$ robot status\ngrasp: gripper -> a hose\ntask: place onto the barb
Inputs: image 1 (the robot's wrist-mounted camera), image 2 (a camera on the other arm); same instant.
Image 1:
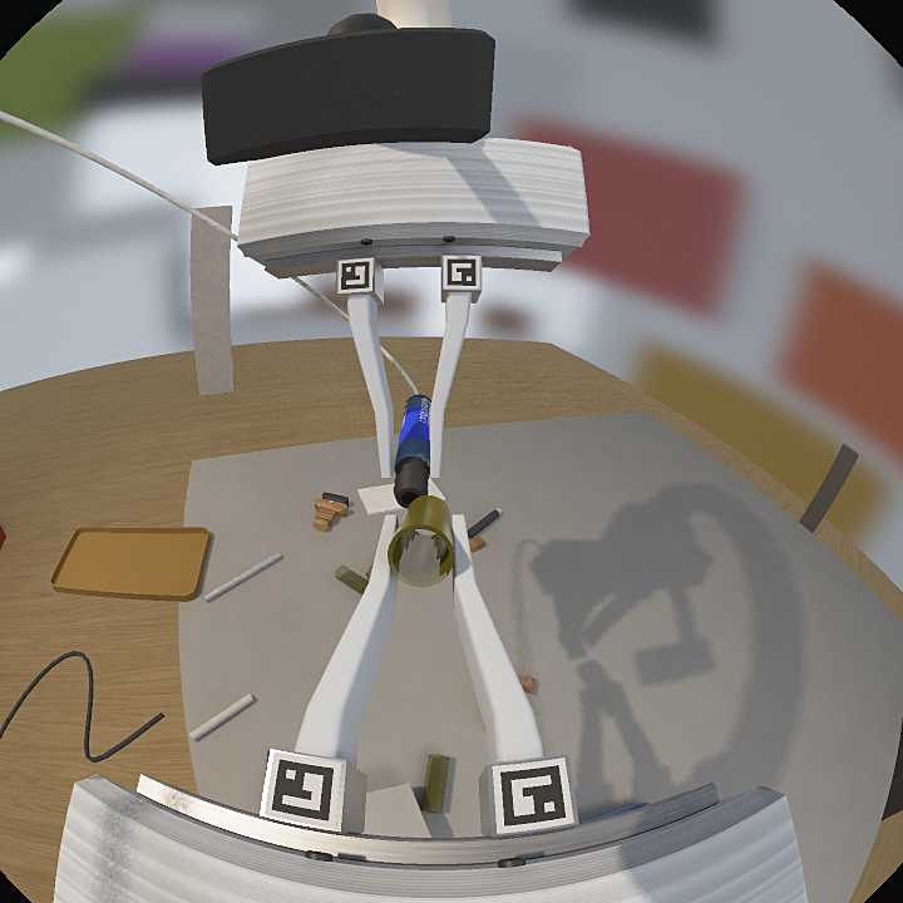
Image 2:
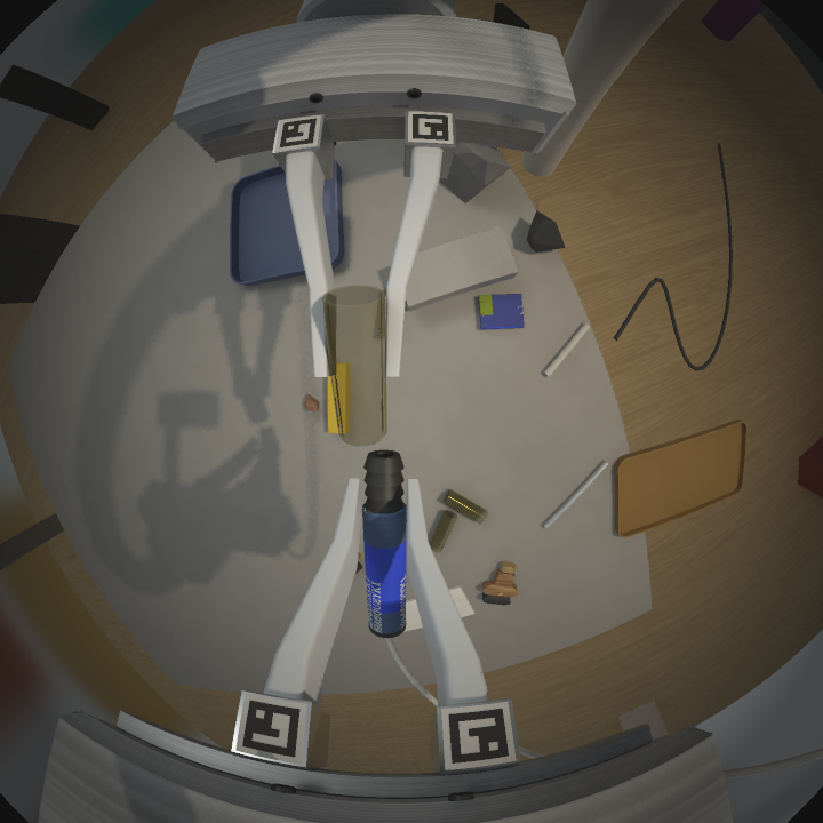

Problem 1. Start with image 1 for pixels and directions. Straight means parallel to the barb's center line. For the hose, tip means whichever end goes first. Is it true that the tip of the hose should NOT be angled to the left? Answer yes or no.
no
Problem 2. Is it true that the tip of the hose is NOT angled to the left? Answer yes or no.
yes
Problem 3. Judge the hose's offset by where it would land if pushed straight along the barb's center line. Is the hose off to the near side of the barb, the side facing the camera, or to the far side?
far
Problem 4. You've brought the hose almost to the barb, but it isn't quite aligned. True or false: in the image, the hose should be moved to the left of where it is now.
True
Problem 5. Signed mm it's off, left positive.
-8 mm
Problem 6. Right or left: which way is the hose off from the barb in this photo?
It's off to the right.
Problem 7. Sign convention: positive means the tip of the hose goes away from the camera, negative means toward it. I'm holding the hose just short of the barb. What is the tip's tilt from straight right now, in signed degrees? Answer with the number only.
31
